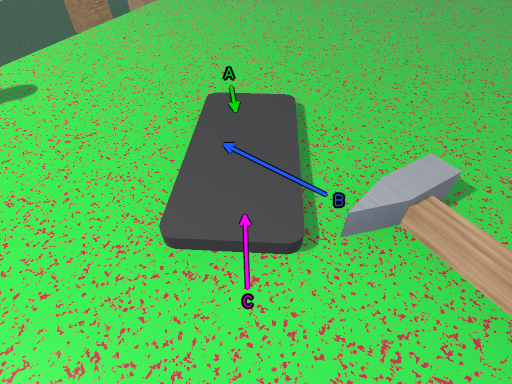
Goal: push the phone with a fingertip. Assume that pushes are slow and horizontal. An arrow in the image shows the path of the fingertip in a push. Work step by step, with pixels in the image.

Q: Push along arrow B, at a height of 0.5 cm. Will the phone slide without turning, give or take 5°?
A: Center of mass: (243, 152)
Path: (325, 194) to (224, 144)
Looking along the push, its line passes 0.2 cm left of the center of mass.
The fingertip meets that side 35° from head-on, so it slides along it, and the force ends up left of the center of mass.
That turns it clockwise.
Answer: No
